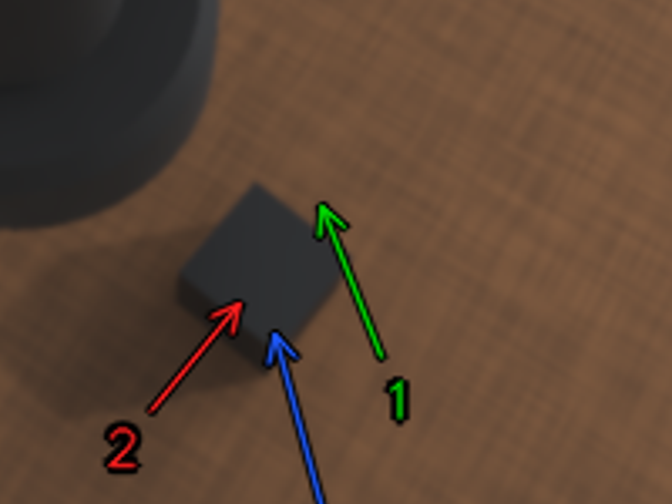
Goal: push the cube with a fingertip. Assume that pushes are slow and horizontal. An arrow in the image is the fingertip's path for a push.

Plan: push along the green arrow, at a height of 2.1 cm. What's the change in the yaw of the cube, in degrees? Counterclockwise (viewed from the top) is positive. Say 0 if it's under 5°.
45
